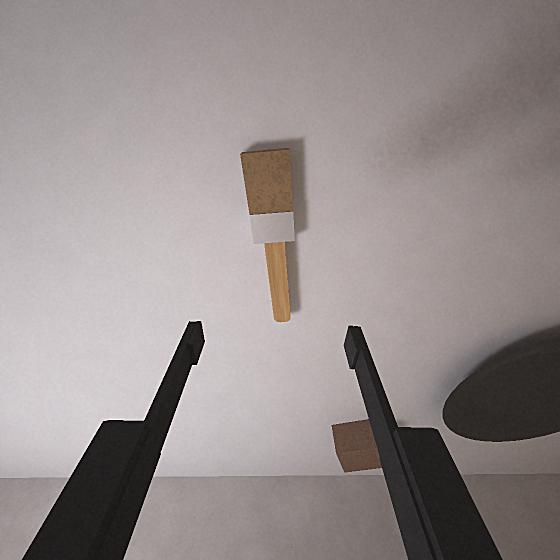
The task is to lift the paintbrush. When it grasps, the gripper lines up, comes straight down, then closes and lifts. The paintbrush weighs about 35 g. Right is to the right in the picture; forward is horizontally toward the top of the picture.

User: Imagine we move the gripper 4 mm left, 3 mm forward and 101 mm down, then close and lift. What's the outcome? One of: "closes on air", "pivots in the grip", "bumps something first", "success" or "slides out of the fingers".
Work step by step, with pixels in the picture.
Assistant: Open fingertips: [228, 242] and [315, 245]
Their height above the table: 20 mm
Way in: clear.
Between the pads: nothing. They close 7 mm short of it.
Answer: closes on air
